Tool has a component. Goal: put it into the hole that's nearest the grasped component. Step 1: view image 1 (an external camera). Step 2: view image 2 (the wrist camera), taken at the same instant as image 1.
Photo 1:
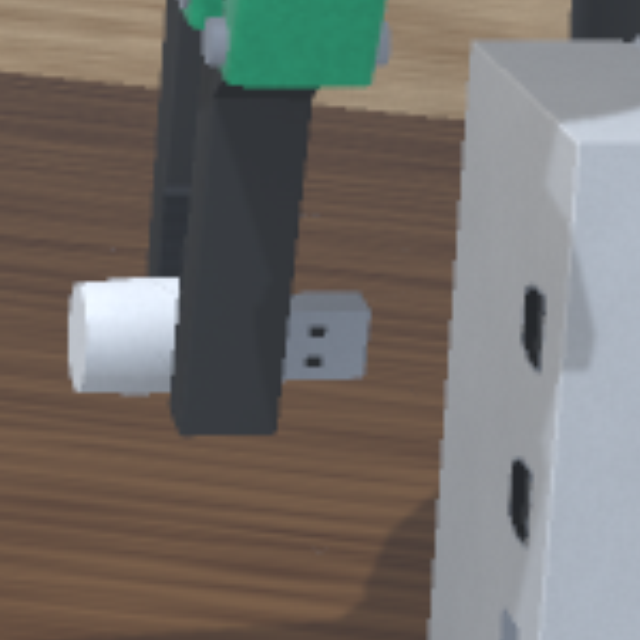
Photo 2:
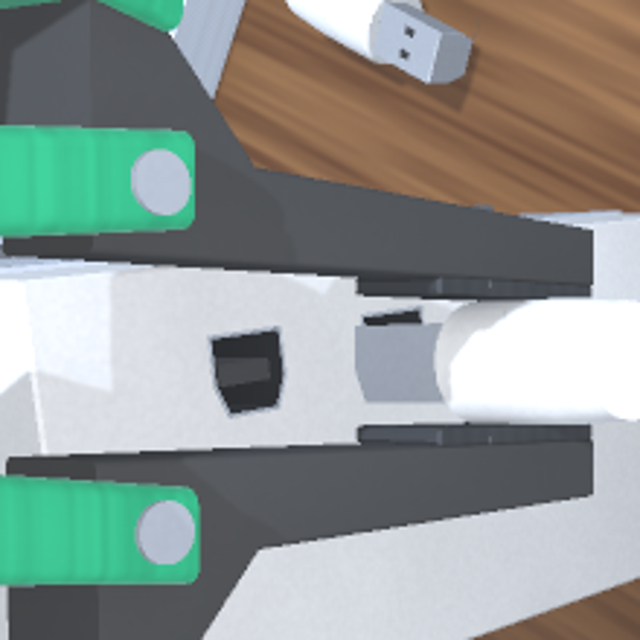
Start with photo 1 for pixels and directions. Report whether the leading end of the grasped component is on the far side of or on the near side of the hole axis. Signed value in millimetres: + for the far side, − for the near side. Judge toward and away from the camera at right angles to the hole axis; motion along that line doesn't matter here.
-0.9
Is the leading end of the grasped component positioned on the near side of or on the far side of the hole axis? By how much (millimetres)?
0.9 mm to the near side
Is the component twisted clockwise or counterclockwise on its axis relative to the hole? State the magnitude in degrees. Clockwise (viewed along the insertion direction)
8° clockwise
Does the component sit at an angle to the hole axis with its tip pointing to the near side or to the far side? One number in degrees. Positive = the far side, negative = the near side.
1
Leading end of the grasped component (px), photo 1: (360, 329)
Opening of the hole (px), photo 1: (533, 325)
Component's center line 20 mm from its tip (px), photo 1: (174, 334)
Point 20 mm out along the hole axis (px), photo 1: (353, 328)
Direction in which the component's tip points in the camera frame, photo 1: [0.92, 0.00, 0.39]
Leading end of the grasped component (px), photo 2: (385, 365)
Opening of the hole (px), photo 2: (249, 372)
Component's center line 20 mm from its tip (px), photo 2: (543, 362)
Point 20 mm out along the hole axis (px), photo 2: (391, 374)
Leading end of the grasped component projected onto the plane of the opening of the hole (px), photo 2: (247, 363)
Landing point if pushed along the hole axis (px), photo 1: (535, 326)
